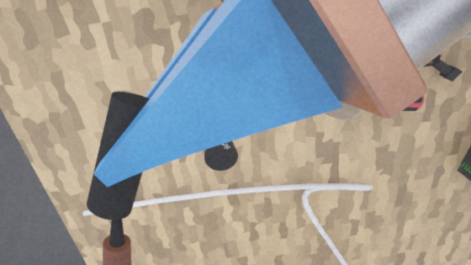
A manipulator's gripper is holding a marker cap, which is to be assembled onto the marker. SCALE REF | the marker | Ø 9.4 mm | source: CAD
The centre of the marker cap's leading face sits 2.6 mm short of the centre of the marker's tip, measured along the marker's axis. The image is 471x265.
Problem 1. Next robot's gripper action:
Swing the marker cap's back end 13° left, pivoting on its leading end. Move the marker cap 2.1 mm right. Then slide it straight on.
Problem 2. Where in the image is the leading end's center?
[109, 206]
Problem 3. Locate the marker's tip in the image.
[116, 214]
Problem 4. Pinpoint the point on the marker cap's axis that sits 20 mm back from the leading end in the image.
[125, 145]
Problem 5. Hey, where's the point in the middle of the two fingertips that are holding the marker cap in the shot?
[108, 160]
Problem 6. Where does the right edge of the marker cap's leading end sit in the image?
[131, 209]
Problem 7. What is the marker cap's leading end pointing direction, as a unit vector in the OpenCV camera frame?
[-0.29, 0.90, 0.31]
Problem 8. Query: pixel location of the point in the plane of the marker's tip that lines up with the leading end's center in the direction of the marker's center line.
[109, 214]
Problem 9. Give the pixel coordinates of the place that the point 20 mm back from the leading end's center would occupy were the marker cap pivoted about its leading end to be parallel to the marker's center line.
[108, 143]
